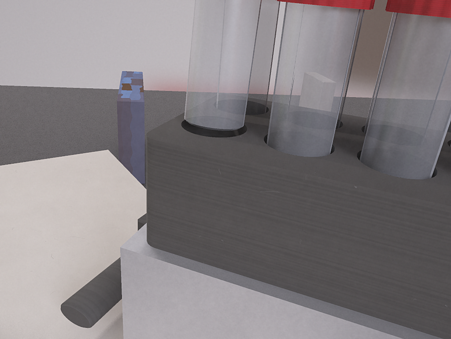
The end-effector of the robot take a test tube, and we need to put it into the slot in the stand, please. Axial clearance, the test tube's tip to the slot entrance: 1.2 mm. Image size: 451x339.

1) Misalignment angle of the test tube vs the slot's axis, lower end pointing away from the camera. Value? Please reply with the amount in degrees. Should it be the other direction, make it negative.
-5
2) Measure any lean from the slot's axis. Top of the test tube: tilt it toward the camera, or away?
Toward
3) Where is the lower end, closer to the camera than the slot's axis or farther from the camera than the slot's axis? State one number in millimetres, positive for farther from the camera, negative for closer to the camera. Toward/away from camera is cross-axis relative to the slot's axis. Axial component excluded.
-0.1
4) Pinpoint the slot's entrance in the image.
(214, 125)
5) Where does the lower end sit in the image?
(213, 123)
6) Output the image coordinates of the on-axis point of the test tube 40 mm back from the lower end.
(225, 23)
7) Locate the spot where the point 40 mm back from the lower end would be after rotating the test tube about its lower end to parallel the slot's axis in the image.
(221, 22)
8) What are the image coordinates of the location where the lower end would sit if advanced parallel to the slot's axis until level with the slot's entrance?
(213, 125)
